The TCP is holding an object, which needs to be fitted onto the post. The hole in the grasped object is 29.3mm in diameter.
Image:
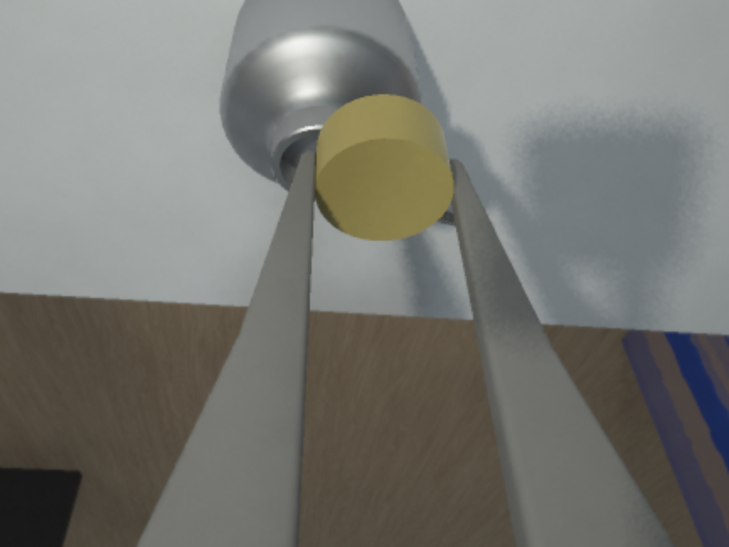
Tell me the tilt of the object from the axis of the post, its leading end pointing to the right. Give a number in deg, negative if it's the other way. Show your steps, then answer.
Leading end at [380, 148]
10 mm back along its center line: [382, 171]
If it were straight, that would be at [382, 172]
The difference has a component of 0.7 px to the left
At about 3.89 px/mm, that's 0.7 / 3.89 = 0.2 mm
Its back end leans asin(0.2 / 10) = 1° that way, so its leading end points to the right
=> 1
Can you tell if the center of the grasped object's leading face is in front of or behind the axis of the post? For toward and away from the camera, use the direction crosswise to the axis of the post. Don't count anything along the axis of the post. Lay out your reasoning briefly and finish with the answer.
Leading end at [380, 148], post at [320, 166]
Gap along the axis ≈ 1.8 mm
Pushed straight on, it lands at [379, 143]
Its miss has a component of 20.3 px toward the viewer
Scale that way ≈ 2.75 px/mm
Offset = 20.3 / 2.75 = 7.4 mm
=> In front
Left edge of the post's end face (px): [273, 169]
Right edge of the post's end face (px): [369, 164]
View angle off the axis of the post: 42°
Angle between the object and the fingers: 0°
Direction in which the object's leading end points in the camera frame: [0.03, -0.70, 0.72]
